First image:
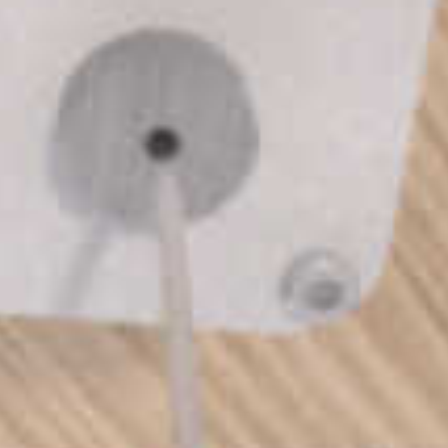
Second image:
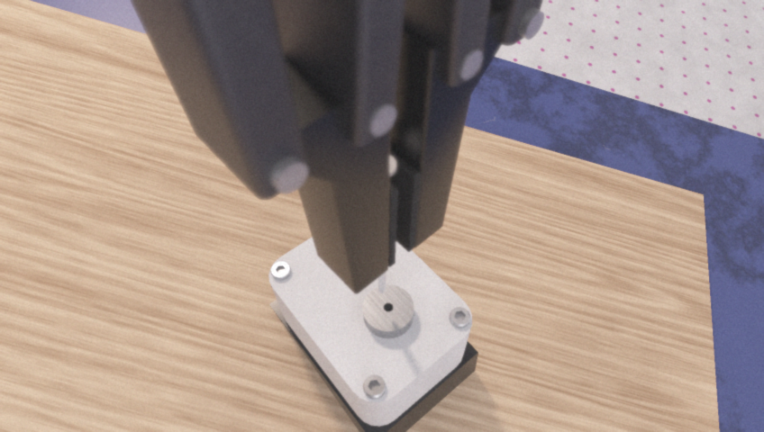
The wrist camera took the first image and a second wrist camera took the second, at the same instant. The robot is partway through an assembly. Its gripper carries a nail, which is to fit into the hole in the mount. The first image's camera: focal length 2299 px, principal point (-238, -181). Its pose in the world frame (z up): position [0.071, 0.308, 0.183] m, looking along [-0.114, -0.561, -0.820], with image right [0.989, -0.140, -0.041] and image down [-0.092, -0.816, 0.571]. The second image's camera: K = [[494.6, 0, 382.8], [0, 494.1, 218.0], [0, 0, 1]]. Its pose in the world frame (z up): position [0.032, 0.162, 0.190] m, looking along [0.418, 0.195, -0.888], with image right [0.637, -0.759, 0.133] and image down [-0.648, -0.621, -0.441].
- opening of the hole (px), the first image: (162, 144)
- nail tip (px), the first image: (165, 171)
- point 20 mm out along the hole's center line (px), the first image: (198, 274)
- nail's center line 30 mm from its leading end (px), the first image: (187, 434)
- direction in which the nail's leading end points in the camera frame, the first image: [0.10, -0.47, 0.88]
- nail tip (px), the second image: (381, 293)
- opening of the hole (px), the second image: (388, 307)
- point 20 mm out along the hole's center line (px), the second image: (387, 274)
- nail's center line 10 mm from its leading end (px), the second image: (382, 280)
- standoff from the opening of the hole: 7.7 mm
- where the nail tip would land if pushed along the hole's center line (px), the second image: (382, 305)
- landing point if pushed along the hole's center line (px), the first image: (153, 124)
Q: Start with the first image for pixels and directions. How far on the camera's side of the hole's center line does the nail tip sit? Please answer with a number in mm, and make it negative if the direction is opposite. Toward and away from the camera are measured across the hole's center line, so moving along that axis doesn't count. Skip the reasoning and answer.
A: 2.0
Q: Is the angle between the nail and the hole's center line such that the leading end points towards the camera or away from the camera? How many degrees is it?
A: towards, 5°
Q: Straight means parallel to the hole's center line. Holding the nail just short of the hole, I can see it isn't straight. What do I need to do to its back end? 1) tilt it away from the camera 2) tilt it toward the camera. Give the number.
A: 2
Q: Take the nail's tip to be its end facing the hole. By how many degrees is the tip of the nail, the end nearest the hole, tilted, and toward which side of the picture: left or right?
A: 6° to the right
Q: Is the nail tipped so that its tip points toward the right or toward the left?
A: Its tip points toward the right.
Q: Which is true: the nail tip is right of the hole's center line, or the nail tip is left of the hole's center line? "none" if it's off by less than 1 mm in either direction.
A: none
